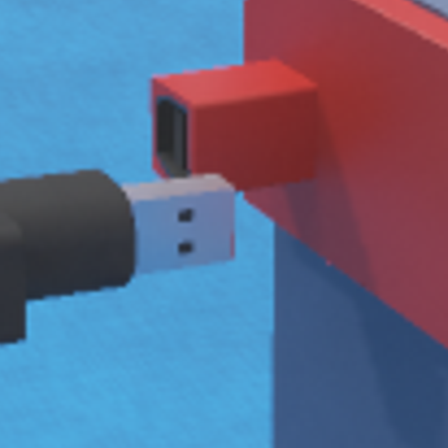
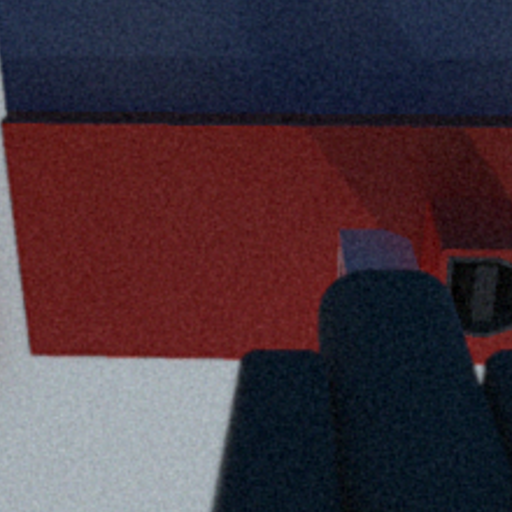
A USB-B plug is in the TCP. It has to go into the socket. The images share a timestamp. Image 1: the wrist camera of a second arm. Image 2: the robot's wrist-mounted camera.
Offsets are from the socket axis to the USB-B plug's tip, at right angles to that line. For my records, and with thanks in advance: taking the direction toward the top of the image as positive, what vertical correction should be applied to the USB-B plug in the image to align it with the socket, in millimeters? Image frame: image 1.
+8.4 mm

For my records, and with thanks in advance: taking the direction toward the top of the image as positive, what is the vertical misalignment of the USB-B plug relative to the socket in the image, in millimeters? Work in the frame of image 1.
-8.4 mm

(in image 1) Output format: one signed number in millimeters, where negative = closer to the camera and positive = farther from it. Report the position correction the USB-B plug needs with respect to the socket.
9.6

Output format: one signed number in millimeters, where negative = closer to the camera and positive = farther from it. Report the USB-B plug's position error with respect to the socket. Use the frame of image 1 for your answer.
-9.6

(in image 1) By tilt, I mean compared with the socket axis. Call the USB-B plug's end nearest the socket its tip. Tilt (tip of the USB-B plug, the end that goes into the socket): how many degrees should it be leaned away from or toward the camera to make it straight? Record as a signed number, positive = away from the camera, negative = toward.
2°

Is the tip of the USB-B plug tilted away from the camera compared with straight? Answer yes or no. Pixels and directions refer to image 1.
no

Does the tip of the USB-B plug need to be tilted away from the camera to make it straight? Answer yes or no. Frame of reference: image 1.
yes

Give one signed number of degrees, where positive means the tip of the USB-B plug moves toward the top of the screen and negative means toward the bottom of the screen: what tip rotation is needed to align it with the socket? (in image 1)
2

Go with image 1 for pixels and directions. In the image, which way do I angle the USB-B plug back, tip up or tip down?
Tip up
